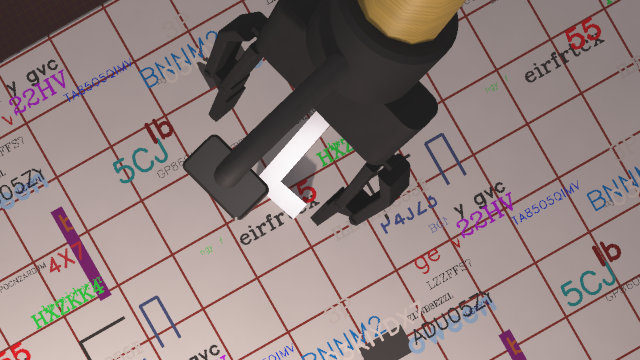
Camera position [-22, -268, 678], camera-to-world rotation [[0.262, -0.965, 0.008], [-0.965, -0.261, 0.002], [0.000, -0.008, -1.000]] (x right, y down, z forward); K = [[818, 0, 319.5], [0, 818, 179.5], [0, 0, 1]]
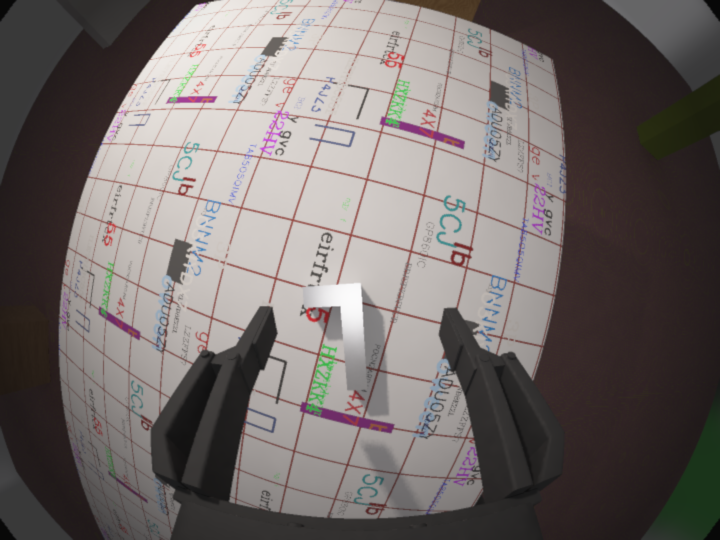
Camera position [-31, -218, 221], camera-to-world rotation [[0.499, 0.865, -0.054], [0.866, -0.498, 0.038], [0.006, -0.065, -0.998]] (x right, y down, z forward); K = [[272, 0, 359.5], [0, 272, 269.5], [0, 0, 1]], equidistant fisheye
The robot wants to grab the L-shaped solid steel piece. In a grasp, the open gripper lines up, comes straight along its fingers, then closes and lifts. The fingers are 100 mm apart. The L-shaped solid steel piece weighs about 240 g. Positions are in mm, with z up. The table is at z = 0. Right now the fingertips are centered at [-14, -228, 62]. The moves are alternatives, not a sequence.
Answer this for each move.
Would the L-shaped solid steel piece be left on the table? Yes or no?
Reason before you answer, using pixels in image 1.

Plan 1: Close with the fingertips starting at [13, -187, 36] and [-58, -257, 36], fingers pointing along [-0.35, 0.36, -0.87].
Open fingertips: [231, 116] and [293, 227]
Their height above the table: 36 mm
Way in: clear.
Between the pads: nothing. They close 16 mm short of it.
Answer: Yes

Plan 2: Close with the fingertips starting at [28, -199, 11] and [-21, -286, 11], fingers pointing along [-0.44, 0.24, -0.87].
Open fingertips: [254, 105] and [342, 190]
Their height above the table: 11 mm
Way in: clear.
The fingers overlap it by 13 mm from their tips.
Width at the pads: 16 mm
Once gripped, the pads press on it head-on.
Weight: about 240 g
Center of mass: [292, 163]
The pads can hold that.
Answer: No

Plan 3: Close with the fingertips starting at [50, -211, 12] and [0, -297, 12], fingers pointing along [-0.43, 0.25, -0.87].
Open fingertips: [275, 82] and [361, 170]
Their height above the table: 12 mm
Way in: clear.
The fingers overlap it by 11 mm from their tips.
Width at the pads: 16 mm
Once gripped, the pads press on it head-on.
Weight: about 240 g
Center of mass: [292, 163]
The pads can hold that.
Answer: No

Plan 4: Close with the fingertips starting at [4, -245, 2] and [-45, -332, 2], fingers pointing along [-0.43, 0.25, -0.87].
Open fingertips: [301, 148] and [387, 234]
Their height above the table: 2 mm
Way in: a finger hits the L-shaped solid steel piece at [311, 123].
Answer: Yes

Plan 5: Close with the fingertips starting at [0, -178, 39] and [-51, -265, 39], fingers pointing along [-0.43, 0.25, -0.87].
Open fingertips: [216, 129] and [305, 220]
Their height above the table: 39 mm
Way in: clear.
Between the pads: nothing. They close 19 mm short of it.
Answer: Yes

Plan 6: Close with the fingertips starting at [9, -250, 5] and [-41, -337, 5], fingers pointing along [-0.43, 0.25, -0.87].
Open fingertips: [308, 144] and [394, 230]
Their height above the table: 5 mm
Way in: a finger hits the L-shaped solid steel piece at [317, 120].
Answer: Yes
